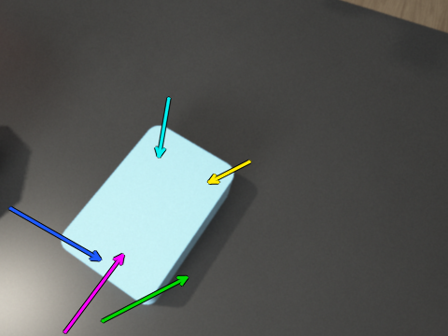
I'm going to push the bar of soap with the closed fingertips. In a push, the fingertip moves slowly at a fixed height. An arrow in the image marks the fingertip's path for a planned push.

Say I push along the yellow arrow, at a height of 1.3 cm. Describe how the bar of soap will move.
It slides along with almost no turn.
